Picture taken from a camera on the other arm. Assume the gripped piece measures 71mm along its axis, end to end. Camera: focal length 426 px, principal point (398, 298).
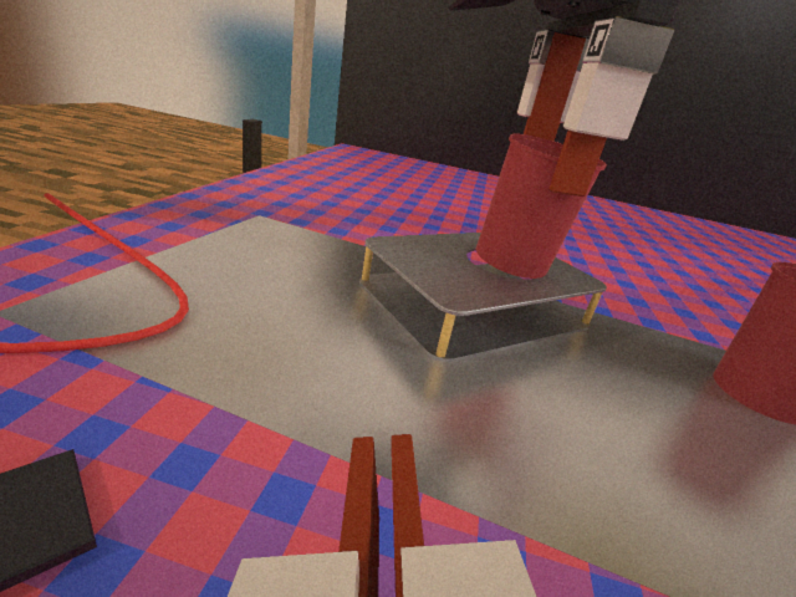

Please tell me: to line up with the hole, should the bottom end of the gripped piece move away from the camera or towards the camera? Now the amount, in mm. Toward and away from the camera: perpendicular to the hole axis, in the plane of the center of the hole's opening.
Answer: Can't tell exactly from this view: probably between 3.0 mm towards and 8.0 mm away. A closer look or another angle would help.
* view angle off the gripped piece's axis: 68°
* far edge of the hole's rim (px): (507, 250)
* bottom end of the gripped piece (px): (511, 258)

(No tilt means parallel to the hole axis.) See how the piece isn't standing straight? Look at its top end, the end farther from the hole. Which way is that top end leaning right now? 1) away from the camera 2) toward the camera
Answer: 2
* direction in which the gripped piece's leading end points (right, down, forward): [-0.23, 0.82, 0.52]
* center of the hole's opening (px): (504, 262)
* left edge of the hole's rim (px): (467, 252)
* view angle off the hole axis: 71°
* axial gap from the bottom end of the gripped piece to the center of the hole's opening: 3.6 mm
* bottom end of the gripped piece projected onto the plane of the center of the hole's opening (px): (509, 263)
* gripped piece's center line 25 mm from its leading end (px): (526, 223)
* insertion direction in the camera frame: [-0.16, 0.87, 0.46]
